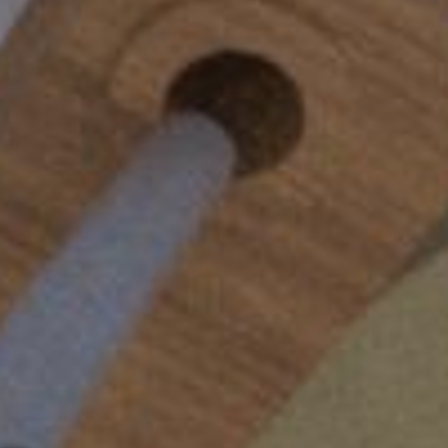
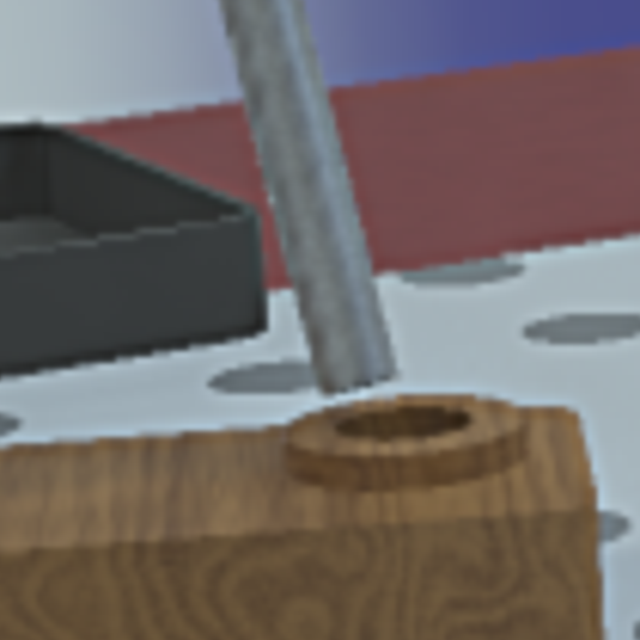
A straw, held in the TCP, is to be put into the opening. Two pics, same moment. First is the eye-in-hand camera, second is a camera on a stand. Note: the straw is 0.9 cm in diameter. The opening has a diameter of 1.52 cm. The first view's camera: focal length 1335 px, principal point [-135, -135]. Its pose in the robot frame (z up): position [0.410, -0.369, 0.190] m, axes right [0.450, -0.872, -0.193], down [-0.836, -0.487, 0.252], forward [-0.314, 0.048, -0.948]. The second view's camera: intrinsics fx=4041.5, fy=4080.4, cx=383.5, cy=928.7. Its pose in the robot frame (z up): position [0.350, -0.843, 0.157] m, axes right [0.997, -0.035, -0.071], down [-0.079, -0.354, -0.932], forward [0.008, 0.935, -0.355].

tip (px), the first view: [193, 152]
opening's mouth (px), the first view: [232, 115]
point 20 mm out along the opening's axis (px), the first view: [246, 205]
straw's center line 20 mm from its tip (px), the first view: [129, 241]
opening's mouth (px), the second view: [404, 423]
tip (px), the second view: [359, 386]
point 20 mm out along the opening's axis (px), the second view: [391, 240]
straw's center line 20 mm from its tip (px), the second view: [313, 206]
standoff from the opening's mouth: 3.9 mm
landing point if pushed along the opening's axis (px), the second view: [362, 421]
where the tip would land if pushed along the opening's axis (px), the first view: [192, 136]

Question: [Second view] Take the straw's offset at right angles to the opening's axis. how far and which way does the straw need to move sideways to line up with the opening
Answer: 4.5 mm right

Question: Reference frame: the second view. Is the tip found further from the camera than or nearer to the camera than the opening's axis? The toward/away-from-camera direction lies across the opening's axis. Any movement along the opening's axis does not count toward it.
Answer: further

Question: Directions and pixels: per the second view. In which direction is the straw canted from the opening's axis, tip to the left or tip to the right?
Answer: right

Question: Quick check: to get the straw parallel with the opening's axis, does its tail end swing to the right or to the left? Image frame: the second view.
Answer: right

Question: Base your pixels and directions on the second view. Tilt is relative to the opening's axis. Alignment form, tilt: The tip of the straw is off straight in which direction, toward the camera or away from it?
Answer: The tip is off straight by 16° toward the camera.

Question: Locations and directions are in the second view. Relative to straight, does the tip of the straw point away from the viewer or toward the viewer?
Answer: toward

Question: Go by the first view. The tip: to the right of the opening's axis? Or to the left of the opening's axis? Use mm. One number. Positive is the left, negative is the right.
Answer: +4.6
